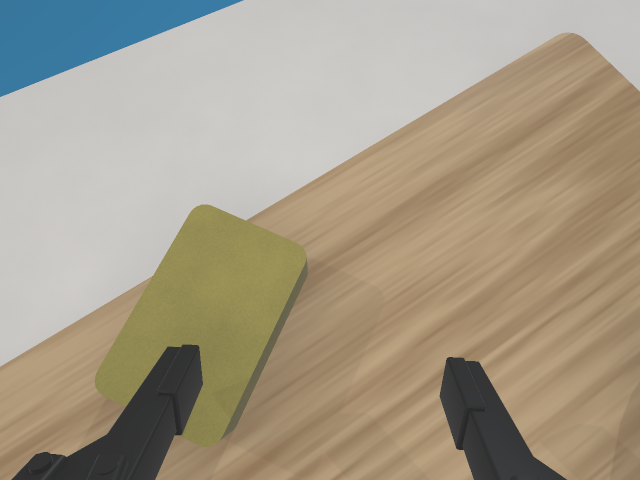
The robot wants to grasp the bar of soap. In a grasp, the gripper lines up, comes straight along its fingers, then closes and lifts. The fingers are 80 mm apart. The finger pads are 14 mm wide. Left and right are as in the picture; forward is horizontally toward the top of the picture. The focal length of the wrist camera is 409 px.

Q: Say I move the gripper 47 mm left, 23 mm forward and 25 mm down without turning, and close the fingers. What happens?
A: It's held firmly, and lifts cleanly.

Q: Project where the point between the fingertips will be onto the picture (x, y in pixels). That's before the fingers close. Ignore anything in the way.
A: (206, 310)

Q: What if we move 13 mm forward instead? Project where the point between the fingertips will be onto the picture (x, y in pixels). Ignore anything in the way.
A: (321, 330)

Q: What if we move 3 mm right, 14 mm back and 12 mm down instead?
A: (331, 411)

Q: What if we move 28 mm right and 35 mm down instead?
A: (389, 370)

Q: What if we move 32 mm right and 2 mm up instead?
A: (418, 371)

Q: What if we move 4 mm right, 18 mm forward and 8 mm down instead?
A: (331, 319)

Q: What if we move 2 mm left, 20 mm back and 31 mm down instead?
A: (315, 423)
